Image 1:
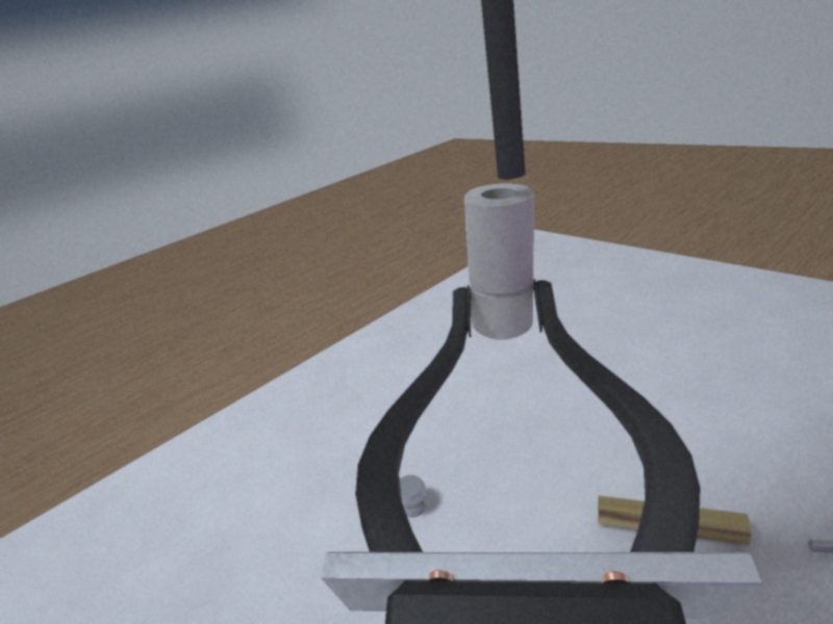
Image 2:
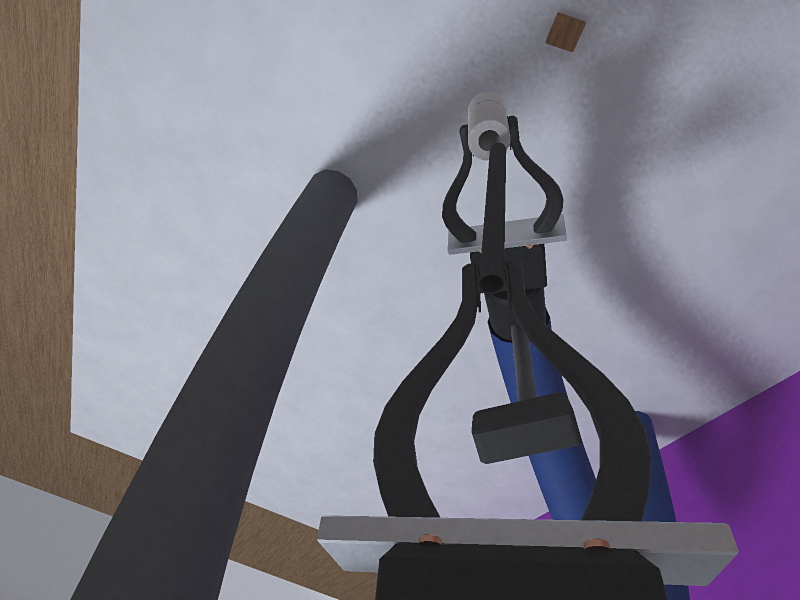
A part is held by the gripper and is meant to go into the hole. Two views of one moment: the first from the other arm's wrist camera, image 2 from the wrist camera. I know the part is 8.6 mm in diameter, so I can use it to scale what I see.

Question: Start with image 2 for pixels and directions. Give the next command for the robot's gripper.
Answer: Tilt the part's rear end 4° right, pivoting on its tip. Shift the part 4.0 mm left and 3.5 mm to the near side. Then push it straight in.
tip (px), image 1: (511, 175)
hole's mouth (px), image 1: (498, 193)
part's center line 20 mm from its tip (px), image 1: (506, 107)
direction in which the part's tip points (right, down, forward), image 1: [0.17, 0.86, 0.48]
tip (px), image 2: (497, 150)
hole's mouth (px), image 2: (489, 140)
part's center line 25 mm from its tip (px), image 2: (496, 170)
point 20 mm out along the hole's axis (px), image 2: (490, 155)
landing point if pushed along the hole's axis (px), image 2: (497, 145)
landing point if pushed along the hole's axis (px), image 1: (511, 196)
